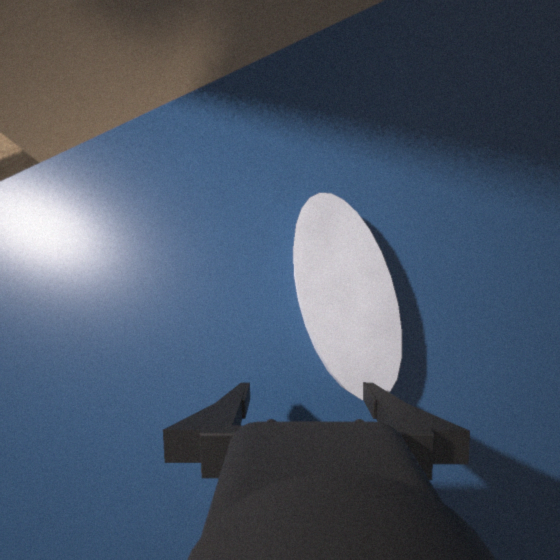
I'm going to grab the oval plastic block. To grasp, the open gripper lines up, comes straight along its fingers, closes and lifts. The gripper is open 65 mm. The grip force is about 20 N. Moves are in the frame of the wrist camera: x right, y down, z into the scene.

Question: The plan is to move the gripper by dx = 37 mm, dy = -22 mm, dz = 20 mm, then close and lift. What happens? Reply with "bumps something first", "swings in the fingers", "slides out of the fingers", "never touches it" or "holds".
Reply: holds

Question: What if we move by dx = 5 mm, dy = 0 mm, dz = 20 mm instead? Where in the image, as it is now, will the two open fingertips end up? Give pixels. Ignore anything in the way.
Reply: (261, 378) and (361, 378)

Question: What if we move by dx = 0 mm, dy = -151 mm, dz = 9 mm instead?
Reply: (251, 139) and (358, 137)

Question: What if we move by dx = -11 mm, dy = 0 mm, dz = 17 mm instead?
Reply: (236, 380) and (337, 379)

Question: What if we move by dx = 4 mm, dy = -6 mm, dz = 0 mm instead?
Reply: (257, 380) and (370, 380)
